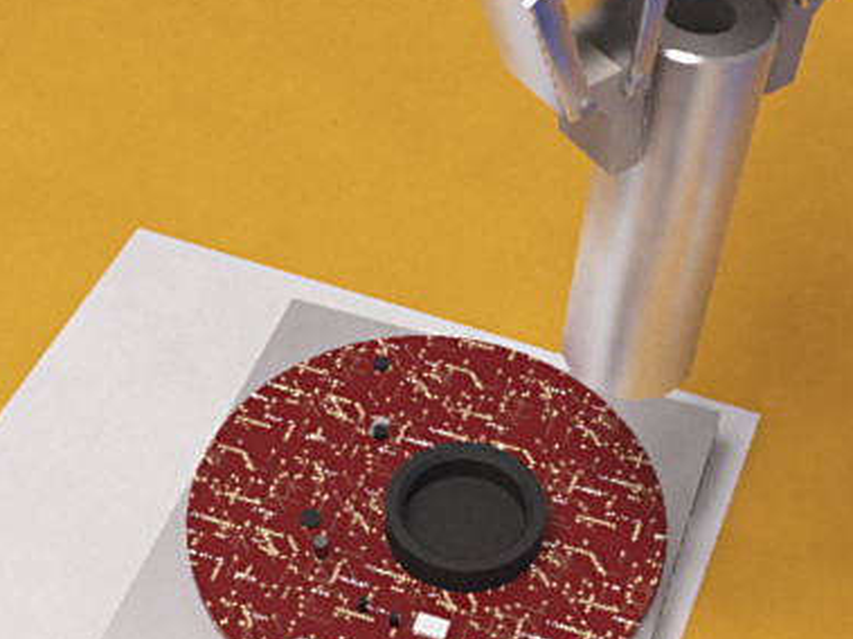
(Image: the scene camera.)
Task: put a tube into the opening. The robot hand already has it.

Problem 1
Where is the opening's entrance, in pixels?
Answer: x=465, y=504

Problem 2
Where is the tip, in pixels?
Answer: x=627, y=351

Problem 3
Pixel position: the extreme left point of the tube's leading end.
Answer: x=561, y=343

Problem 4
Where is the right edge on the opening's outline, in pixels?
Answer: x=527, y=511

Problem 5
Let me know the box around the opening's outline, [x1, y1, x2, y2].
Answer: [403, 455, 527, 555]

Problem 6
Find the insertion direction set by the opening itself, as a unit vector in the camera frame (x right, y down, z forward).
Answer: [0.02, 0.65, 0.76]

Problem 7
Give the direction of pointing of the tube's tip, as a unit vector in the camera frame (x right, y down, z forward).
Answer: [-0.03, 0.68, 0.73]

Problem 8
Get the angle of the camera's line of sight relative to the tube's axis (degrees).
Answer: 46

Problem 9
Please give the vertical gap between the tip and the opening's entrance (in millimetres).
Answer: 82.7

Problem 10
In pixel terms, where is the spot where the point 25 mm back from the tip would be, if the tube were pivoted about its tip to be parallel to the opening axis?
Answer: x=637, y=289

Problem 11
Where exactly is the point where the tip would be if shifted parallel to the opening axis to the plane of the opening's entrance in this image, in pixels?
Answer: x=599, y=525

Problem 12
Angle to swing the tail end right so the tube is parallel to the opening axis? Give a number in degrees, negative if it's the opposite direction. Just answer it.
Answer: -2

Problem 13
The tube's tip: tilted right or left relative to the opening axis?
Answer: Left

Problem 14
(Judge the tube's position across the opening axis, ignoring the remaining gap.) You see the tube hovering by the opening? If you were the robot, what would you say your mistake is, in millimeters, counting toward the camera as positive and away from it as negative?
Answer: +2.2 mm

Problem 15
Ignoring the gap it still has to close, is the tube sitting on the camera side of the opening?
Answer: Yes

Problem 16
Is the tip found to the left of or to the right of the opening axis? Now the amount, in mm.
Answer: 43.3 mm right

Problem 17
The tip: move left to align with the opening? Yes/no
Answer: Yes

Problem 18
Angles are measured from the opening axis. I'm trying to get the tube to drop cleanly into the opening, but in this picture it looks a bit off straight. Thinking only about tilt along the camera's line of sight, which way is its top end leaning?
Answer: Away from the camera

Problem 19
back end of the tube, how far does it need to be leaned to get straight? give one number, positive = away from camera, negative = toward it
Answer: -3°

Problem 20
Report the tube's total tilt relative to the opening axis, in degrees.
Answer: 4
